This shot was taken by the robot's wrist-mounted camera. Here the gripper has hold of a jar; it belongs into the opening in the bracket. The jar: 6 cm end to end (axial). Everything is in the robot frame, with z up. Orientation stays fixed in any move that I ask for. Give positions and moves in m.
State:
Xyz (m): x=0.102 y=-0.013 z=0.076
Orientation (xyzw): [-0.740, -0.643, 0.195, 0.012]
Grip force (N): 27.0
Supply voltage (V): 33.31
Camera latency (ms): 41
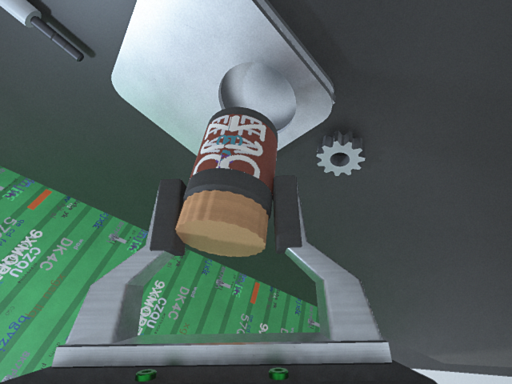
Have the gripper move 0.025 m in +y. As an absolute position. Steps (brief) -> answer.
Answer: Now at x=0.102 y=-0.013 z=0.076
Move by x=0.000 y=0.025 z=0.000
x: 0.102 + 0.000 = 0.102
y: -0.013 + 0.025 = 0.012
z: 0.076 + 0.000 = 0.076
Final answer: x=0.102 y=0.012 z=0.076
